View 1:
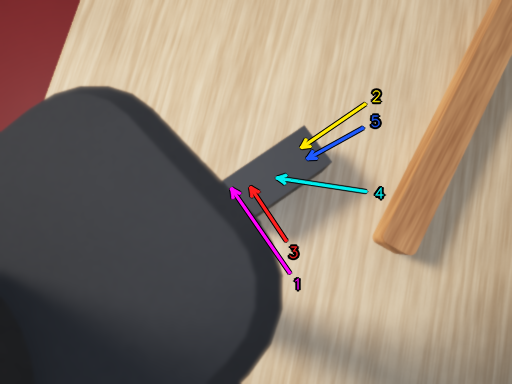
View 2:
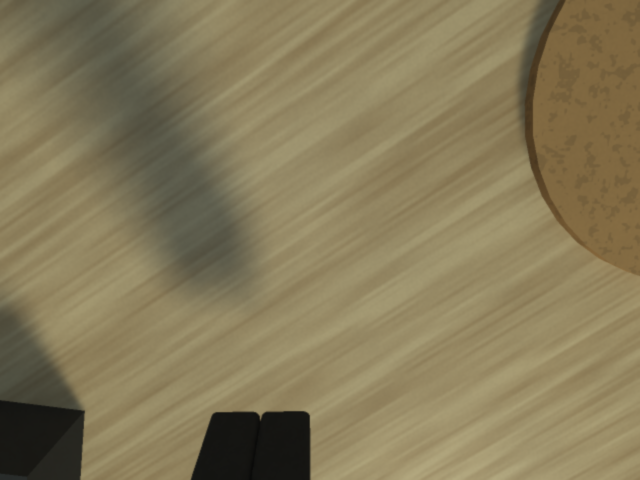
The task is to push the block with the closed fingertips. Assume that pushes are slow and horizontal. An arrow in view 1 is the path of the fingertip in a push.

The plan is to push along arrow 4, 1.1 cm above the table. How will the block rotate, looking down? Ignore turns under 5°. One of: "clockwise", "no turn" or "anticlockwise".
anticlockwise
